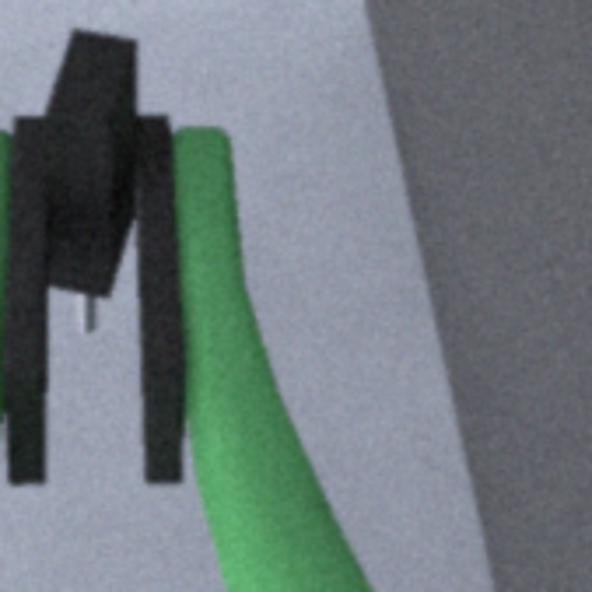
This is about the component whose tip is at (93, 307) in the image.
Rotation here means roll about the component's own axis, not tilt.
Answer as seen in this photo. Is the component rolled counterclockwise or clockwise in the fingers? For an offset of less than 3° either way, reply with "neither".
clockwise
